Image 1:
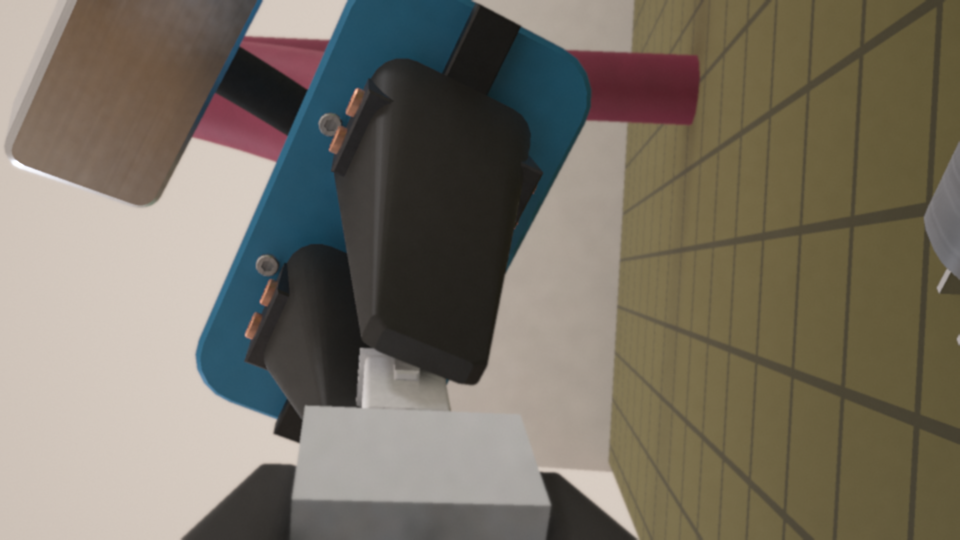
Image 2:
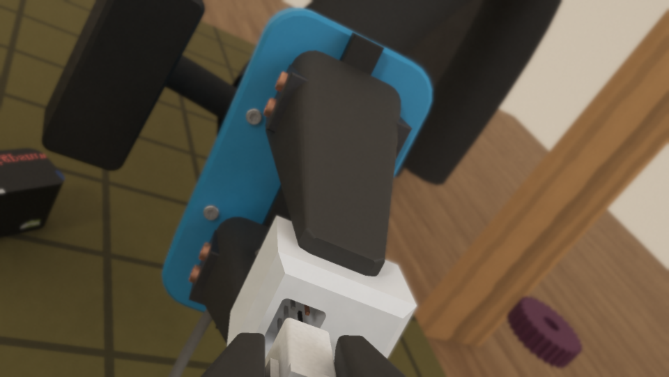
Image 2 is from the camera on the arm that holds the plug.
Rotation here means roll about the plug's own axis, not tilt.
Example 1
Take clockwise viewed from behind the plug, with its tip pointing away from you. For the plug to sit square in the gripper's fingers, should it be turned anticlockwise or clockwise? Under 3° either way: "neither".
Anticlockwise
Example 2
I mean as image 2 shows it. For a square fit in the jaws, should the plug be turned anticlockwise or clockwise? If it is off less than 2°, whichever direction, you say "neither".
Anticlockwise
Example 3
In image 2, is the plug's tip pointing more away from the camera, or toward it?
Away
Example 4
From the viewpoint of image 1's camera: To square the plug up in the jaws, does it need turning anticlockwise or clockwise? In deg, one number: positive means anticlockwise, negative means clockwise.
-20
